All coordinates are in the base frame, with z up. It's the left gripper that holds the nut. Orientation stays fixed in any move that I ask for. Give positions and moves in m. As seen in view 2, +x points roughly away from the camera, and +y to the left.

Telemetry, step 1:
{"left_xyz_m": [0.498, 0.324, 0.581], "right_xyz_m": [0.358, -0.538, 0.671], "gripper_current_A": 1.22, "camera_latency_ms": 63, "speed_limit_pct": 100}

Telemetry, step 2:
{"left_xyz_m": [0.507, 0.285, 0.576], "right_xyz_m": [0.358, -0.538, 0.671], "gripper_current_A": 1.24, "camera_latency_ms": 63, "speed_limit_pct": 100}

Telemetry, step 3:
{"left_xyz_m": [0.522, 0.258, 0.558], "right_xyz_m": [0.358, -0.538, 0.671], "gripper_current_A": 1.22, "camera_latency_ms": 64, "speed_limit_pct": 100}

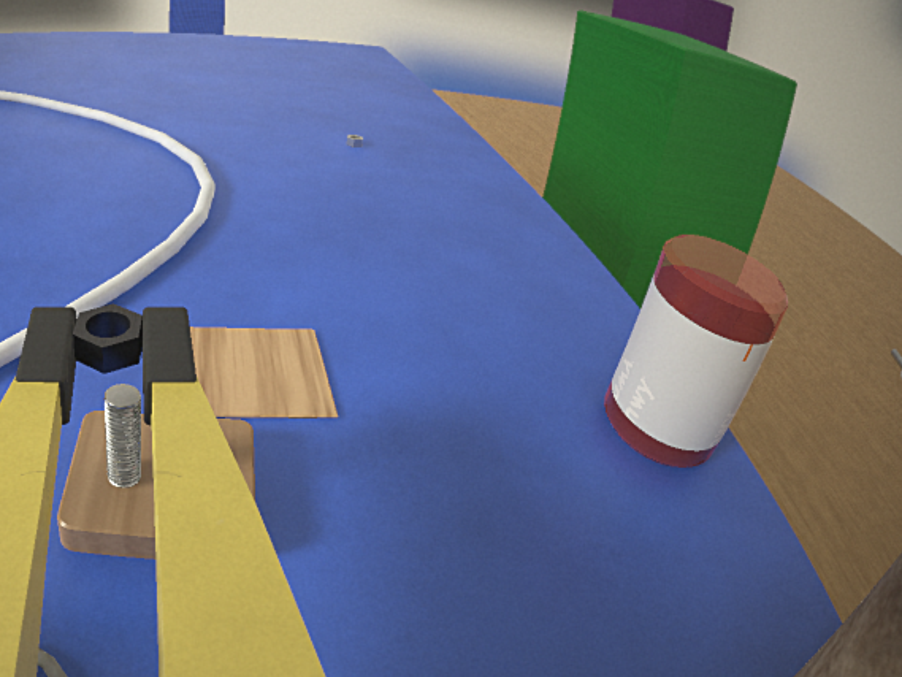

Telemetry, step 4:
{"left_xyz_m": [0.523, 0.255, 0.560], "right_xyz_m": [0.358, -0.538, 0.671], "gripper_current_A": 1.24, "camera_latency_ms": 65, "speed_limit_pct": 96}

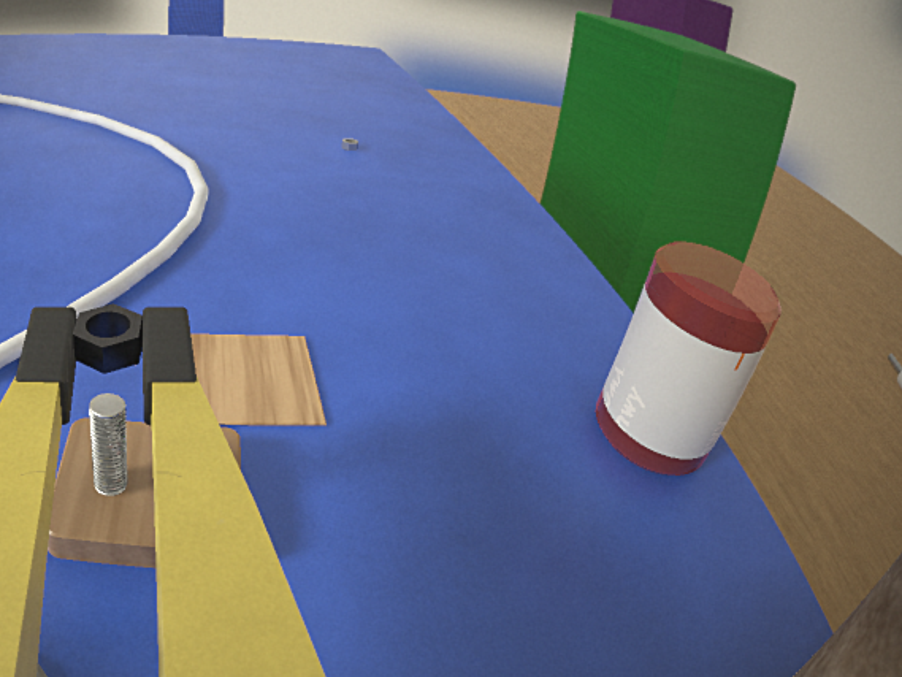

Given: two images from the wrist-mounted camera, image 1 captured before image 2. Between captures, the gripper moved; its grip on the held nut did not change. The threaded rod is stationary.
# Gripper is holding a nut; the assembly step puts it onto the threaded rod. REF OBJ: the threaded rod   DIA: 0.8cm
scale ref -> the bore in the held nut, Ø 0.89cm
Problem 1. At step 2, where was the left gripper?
[0.507, 0.285, 0.576]
